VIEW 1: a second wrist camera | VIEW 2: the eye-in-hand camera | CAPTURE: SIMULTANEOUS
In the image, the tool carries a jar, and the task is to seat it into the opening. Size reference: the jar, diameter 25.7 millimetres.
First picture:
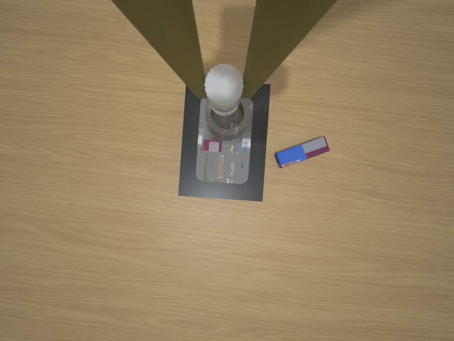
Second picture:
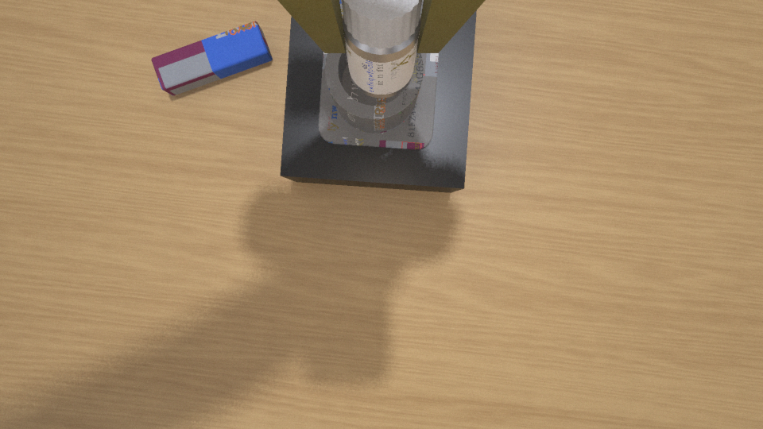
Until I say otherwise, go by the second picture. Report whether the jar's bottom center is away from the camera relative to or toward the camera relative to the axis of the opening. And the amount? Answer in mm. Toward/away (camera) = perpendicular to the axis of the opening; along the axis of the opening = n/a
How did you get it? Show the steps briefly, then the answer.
The second picture: bottom at [381, 71], opening at [374, 69]
The first picture: bottom at [224, 101], opening at [227, 112]
Let g be the gap along the axis, d the offset away from the second picture's camera, and s the offset to the right in the second picture
s ≈ 3.0 mm
In the second picture it looks -1.0 mm out along the axis: 0.38 g + 0.92 d - 0.02 s = -1.0
In the first picture it looks 9.3 mm out along the axis: 0.35 g - 0.93 d - 0.08 s = 9.3
Solving: g = 11.7 mm, d = -5.9 mm
Answer: toward, 5.9 mm
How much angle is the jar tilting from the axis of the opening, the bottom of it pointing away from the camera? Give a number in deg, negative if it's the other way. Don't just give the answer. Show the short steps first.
Bottom at [381, 71]
30 mm back along its center line: [381, 16]
If it were straight, that would be at [381, 34]
The difference has a component of 18.3 px away from the camera
At about 3.1 px/mm, that's 18.3 / 3.1 = 5.9 mm
Its top leans asin(5.9 / 30) = 11° that way, so its bottom points toward the camera
Answer: -11
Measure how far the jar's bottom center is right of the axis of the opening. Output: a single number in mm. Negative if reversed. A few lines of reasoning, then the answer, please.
Bottom at [381, 71], opening at [374, 69]
Gap along the axis ≈ 11.7 mm
Pushed straight in, it lands at [381, 82]
Its miss has a component of 6.8 px right
Scale that way ≈ 2.28 px/mm
Offset = 6.8 / 2.28 = 3.0 mm
Answer: 3.0
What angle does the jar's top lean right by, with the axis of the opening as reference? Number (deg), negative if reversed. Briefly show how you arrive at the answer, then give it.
Bottom at [381, 71]
30 mm back along its center line: [381, 16]
If it were straight, that would be at [381, 34]
The difference has a component of 0.9 px right
At about 3.11 px/mm, that's 0.9 / 3.11 = 0.3 mm
Its top leans asin(0.3 / 30) = 1° that way, so its bottom points left
Answer: 1
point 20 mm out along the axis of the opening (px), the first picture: [228, 103]
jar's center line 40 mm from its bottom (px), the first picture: [224, 86]
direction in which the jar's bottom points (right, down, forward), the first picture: [0.00, -0.20, 0.98]
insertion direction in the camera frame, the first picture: [0.00, 0.00, 1.00]
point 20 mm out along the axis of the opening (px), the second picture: [372, 48]
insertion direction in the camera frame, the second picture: [0.00, 0.00, 1.00]
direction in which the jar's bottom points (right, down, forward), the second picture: [0.00, 0.20, 0.98]
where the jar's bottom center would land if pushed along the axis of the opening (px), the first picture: [224, 106]
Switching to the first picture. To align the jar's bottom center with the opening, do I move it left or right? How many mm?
right, 3.3 mm
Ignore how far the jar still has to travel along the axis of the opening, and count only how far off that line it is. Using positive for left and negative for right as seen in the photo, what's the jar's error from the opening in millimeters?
+3.3 mm
